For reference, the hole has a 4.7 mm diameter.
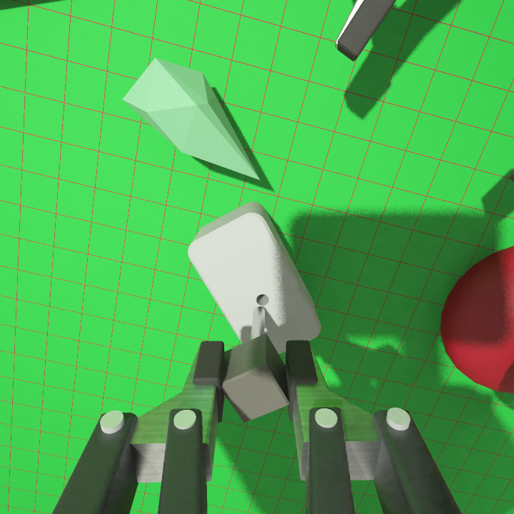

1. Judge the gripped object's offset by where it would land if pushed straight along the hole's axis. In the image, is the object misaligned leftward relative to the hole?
Yes
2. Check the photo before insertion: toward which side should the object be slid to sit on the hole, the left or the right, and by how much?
The right, 1.4 mm
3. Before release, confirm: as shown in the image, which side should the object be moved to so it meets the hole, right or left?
Right
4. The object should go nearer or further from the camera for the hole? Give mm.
Nearer, 3.7 mm.
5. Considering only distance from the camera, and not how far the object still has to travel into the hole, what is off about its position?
It is too far from the camera
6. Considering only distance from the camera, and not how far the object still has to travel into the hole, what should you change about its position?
Move it closer to the camera
